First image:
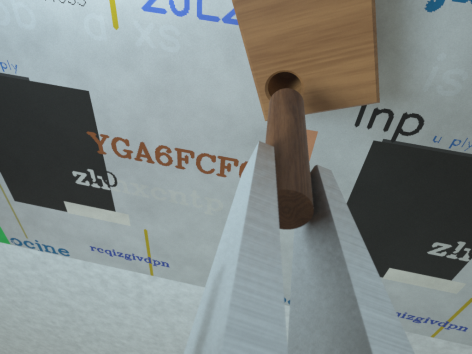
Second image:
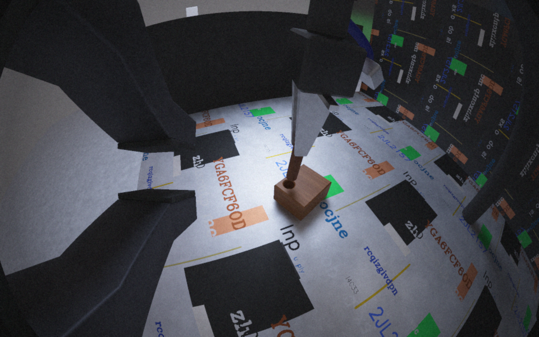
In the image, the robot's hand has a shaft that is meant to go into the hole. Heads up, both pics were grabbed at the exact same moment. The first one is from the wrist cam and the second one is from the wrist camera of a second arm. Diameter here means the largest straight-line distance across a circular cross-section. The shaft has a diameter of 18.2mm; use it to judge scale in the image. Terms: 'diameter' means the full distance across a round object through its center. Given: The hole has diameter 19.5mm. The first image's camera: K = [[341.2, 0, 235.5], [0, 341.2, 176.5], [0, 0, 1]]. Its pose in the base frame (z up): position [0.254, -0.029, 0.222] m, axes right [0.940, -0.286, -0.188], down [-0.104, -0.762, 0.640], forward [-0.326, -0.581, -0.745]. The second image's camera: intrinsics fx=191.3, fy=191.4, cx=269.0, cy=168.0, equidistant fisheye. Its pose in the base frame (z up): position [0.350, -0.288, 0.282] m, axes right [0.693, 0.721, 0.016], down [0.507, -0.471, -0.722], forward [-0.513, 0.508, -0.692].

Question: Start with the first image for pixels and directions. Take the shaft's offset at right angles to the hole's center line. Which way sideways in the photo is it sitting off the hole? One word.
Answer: right

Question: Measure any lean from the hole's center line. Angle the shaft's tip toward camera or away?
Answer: toward

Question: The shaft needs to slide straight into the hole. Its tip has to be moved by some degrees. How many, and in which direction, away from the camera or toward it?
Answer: 4 degrees, toward the camera.

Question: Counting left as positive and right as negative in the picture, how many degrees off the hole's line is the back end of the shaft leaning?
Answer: -4°

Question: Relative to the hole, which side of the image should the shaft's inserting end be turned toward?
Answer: Right

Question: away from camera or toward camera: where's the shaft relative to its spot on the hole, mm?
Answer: toward camera, 1.1 mm

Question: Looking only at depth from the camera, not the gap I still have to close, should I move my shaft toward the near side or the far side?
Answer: Toward the far side.
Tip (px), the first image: (286, 104)
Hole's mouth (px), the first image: (284, 89)
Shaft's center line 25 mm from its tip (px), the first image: (286, 127)
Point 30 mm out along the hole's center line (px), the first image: (279, 115)
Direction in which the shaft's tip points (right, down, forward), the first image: [0.12, -0.60, 0.79]
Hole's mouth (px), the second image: (289, 184)
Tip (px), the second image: (291, 176)
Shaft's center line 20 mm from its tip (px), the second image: (293, 168)
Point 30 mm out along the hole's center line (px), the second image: (290, 171)
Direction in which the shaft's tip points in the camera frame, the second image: [-0.10, 0.69, 0.72]
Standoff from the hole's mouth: 19.7 mm
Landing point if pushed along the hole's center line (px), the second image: (290, 184)
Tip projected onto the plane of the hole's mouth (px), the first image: (289, 88)

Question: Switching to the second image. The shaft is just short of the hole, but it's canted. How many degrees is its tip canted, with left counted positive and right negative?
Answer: +5°

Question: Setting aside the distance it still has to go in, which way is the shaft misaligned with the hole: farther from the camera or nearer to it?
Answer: Nearer

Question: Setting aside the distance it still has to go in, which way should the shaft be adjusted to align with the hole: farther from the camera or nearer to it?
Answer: Farther
